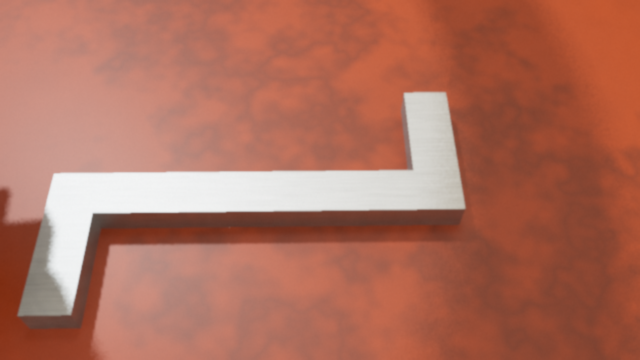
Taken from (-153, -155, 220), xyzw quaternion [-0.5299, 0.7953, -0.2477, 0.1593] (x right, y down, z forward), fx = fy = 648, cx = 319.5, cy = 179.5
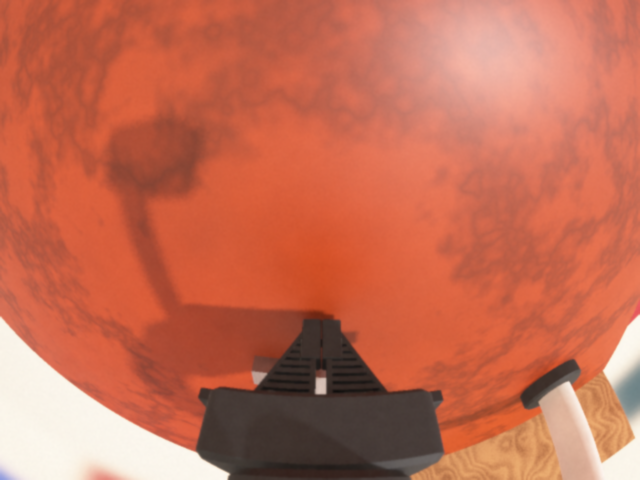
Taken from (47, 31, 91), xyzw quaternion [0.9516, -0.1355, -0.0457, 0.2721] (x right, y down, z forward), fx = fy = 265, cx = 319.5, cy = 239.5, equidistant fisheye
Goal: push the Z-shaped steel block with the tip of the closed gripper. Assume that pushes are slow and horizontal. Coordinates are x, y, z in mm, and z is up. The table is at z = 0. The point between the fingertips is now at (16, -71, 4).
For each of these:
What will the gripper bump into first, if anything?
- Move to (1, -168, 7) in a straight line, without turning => The Z-shaped steel block
